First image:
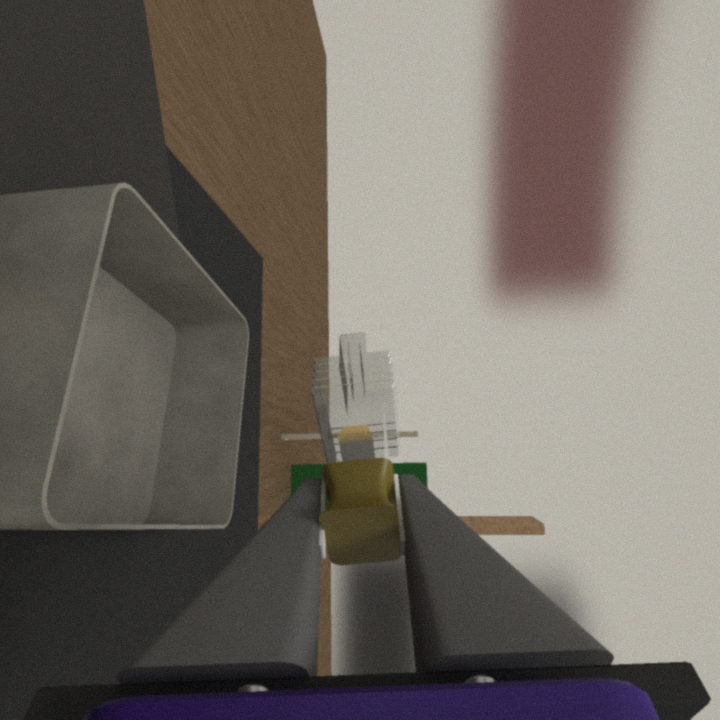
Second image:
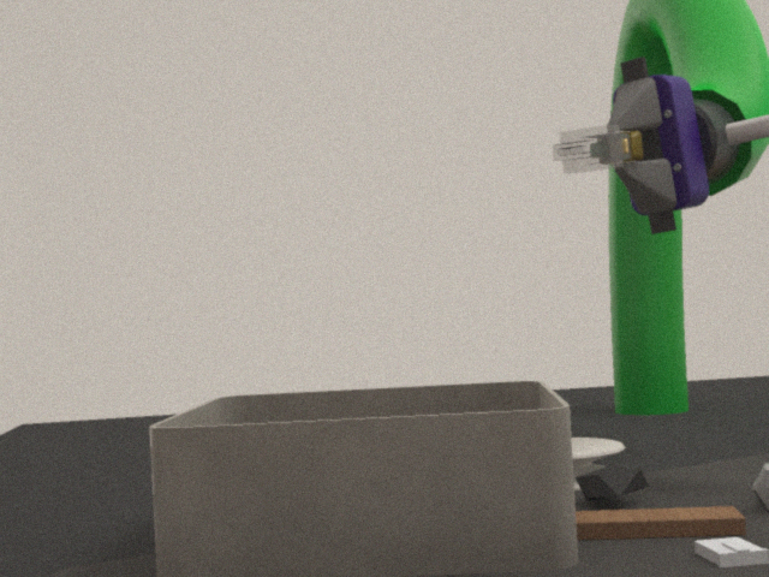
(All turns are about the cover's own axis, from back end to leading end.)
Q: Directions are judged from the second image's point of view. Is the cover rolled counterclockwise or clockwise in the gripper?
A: clockwise
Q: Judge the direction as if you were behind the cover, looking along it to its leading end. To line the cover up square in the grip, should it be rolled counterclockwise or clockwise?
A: clockwise
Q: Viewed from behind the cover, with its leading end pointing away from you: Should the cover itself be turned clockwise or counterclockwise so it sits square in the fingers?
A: clockwise
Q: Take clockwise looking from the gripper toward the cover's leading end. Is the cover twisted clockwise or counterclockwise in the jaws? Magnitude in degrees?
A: counterclockwise, 5°
